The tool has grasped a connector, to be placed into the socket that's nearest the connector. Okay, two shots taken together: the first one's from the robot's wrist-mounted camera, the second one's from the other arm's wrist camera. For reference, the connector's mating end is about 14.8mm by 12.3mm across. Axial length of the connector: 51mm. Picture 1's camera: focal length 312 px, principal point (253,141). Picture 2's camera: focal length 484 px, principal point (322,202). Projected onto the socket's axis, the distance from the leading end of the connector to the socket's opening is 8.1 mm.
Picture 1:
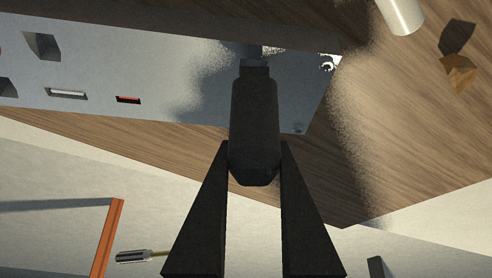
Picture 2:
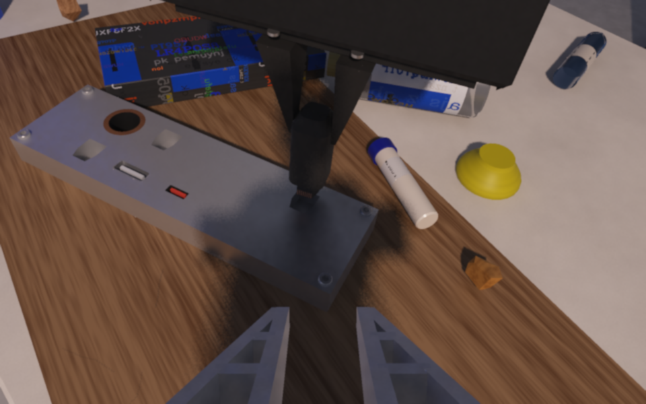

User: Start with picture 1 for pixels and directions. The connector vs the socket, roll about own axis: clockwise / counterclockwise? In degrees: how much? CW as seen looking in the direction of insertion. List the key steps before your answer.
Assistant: Across its leading end, its midline runs from (241,78) to (268,78)
Matched to the socket, that would run from (241,77) to (268,80)
So it's rolled about 8° counterclockwise
Final answer: counterclockwise, 8°
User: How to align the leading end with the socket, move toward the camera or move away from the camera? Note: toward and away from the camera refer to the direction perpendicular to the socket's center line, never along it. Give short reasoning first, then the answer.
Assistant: Picture 1: leading end at (254,78), socket at (252,72)
Picture 2: leading end at (308,187), socket at (303,200)
Let g be the gap along the axis, d the offset away from picture 1's camera, and s the offset to the right in picture 1
s ≈ 1.3 mm
In picture 1 it looks 2.8 mm out along the axis: 0.67 g + 0.74 d = 2.8
In picture 2 it looks 7.6 mm out along the axis: 0.65 g - 0.73 d - 0.22 s = 7.6
Solving: g = 8.1 mm, d = -3.6 mm
Final answer: away
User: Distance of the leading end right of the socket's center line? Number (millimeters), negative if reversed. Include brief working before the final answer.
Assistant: Leading end at (254,78), socket at (252,72)
Gap along the axis ≈ 8.1 mm
Pushed straight in, it lands at (254,66)
Its miss has a component of 2.7 px right
Scale that way ≈ 2.13 px/mm
Offset = 2.7 / 2.13 = 1.3 mm
Final answer: 1.3
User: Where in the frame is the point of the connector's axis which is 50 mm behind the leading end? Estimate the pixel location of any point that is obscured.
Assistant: (254,175)
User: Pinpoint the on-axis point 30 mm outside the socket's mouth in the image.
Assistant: (251,121)
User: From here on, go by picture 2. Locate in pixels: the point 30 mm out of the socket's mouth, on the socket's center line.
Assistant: (306,162)
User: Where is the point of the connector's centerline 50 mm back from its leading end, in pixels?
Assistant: (315,113)
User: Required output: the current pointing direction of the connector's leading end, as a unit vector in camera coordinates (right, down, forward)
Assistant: [-0.09, 0.66, 0.75]
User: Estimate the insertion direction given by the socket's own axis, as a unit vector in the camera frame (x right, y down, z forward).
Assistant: [-0.08, 0.65, 0.76]
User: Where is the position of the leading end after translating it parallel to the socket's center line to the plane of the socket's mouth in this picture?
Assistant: (307,197)
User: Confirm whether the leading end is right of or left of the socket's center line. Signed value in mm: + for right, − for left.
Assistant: 2.3
